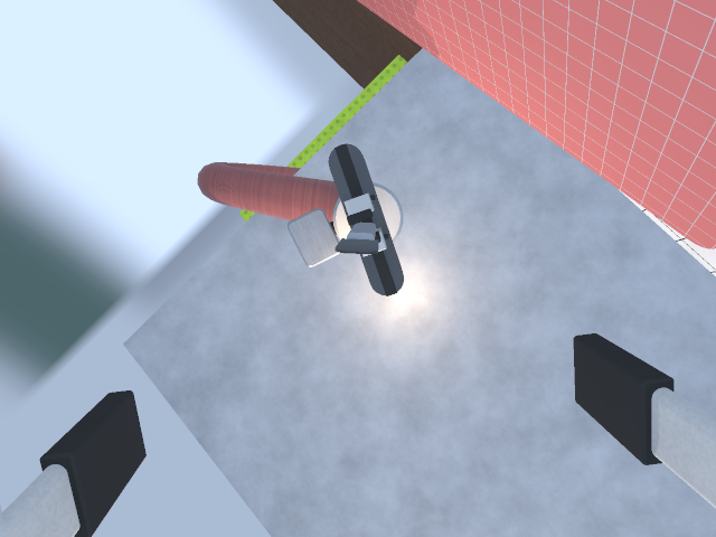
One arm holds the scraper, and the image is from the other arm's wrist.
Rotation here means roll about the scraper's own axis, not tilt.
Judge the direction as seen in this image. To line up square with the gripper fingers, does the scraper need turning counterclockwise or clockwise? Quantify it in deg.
Counterclockwise, 22°

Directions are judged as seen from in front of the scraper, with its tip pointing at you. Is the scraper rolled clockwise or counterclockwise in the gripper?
Clockwise

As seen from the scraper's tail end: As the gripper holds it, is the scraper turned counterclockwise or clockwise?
Counterclockwise

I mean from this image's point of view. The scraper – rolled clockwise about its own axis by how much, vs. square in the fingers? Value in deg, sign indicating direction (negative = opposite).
22

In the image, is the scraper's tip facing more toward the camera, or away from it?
Toward
